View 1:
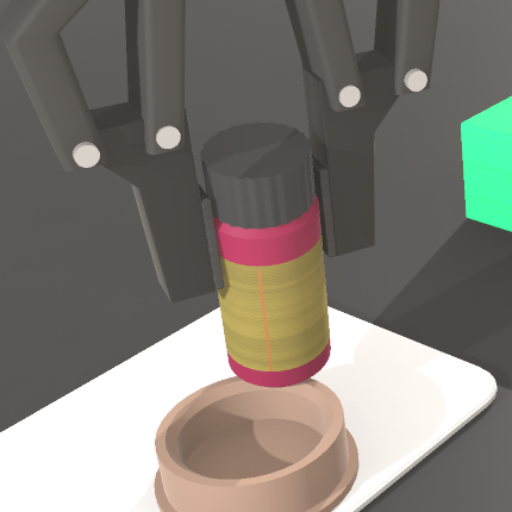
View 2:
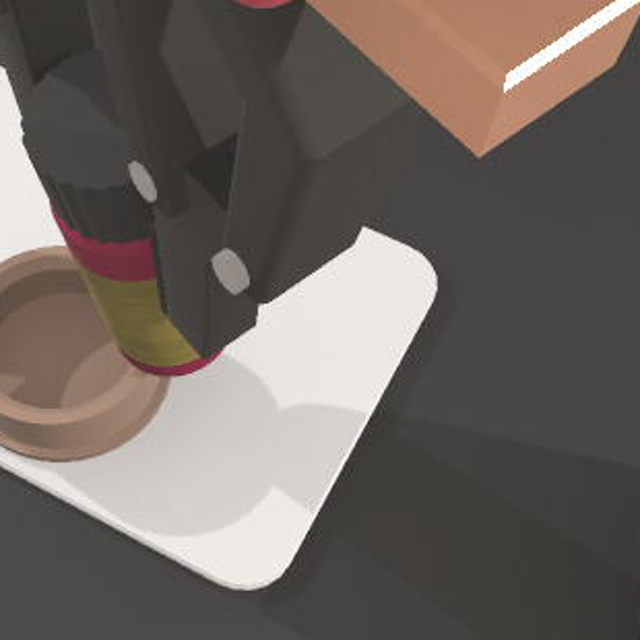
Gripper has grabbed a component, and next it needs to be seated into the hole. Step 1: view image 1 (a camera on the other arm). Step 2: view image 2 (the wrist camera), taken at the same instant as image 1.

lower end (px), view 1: (280, 358)
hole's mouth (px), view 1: (250, 425)
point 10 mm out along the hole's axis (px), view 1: (243, 386)
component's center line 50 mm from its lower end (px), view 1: (259, 176)
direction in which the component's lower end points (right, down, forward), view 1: [-0.02, 0.82, 0.58]
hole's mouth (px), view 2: (56, 331)
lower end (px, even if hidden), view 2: (174, 325)
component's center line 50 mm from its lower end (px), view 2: (115, 149)
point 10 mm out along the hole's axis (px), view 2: (46, 301)
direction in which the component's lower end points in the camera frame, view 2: [0.12, 0.28, 0.95]
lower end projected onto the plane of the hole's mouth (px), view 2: (175, 329)
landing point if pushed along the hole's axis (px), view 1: (281, 364)

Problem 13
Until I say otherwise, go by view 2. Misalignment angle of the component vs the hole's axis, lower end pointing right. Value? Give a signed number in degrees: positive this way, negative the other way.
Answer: 8

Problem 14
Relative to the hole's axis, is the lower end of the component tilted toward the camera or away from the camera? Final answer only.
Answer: away

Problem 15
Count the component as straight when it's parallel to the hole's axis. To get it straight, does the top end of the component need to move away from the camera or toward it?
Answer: Away

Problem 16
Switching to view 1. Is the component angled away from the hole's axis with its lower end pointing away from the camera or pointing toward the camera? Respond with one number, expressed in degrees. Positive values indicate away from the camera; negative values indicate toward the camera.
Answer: 8

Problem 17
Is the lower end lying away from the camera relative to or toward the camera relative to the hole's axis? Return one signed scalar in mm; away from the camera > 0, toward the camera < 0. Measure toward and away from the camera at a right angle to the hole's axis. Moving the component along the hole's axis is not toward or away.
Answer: 21.2

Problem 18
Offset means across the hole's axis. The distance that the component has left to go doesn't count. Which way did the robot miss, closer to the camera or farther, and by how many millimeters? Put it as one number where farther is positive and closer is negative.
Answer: +21.2 mm
